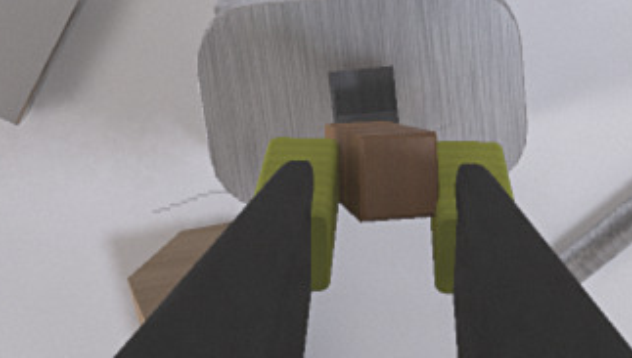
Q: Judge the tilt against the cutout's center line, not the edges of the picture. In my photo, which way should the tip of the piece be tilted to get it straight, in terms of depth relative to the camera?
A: Toward the camera
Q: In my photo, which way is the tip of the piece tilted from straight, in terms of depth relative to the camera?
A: Away from the camera
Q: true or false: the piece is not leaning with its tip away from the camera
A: false
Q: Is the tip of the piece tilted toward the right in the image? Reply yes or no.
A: no
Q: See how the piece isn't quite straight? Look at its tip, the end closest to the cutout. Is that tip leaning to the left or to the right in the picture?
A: Left
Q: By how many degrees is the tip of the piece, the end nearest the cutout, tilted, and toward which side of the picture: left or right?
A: 11° to the left
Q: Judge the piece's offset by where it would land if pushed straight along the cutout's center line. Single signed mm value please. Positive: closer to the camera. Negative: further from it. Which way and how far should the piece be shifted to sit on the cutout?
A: 4
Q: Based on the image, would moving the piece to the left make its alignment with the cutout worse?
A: Yes
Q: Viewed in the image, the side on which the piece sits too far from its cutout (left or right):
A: Left
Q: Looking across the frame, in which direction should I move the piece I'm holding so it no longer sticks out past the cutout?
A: To the right.
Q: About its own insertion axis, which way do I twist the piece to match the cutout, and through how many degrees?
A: Counterclockwise, through 7 degrees.
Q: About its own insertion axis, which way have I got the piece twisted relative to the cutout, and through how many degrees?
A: Clockwise, through 7 degrees.
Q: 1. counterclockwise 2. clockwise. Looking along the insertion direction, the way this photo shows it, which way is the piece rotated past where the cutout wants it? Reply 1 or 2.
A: 2
